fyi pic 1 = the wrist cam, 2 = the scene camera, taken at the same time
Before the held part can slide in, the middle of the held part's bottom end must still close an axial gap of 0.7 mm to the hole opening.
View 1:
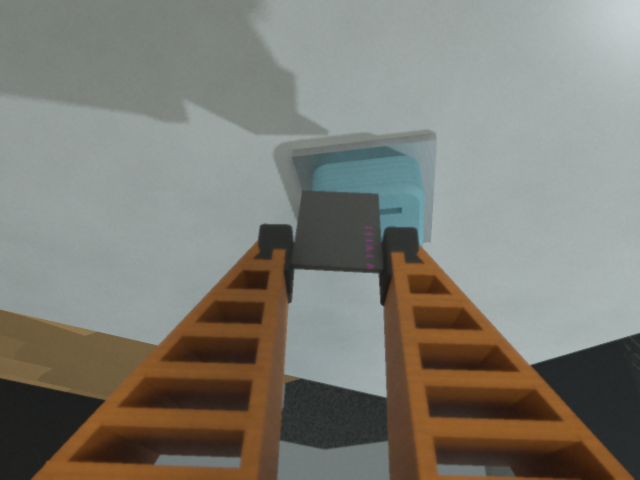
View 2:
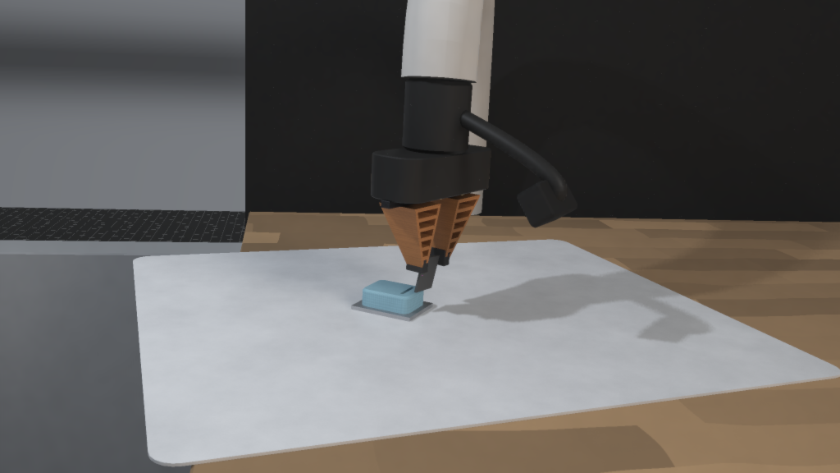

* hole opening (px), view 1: (364, 213)
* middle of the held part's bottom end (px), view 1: (340, 194)
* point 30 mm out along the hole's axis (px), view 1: (367, 292)
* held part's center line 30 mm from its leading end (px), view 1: (336, 263)
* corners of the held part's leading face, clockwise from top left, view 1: (302, 189), (378, 193), (377, 198), (302, 195)
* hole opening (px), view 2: (407, 290)
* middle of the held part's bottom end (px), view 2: (422, 290)
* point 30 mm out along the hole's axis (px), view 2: (409, 257)
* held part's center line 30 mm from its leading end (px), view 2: (430, 258)
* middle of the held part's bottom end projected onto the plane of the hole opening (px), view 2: (422, 290)
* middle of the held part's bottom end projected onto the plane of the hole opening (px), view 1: (340, 192)

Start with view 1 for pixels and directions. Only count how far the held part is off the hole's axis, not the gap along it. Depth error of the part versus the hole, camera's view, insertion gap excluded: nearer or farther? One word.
nearer

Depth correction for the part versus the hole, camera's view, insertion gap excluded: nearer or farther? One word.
farther

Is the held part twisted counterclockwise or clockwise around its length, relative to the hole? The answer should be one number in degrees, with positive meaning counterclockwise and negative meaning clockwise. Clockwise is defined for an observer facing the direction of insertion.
-10

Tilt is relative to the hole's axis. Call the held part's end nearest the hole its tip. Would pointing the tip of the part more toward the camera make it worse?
No

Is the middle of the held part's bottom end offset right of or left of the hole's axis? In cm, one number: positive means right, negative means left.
-0.77

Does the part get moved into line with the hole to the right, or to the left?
right

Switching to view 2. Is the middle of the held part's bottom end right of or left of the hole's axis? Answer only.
right

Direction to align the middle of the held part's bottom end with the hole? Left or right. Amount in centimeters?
left, 1.34 cm
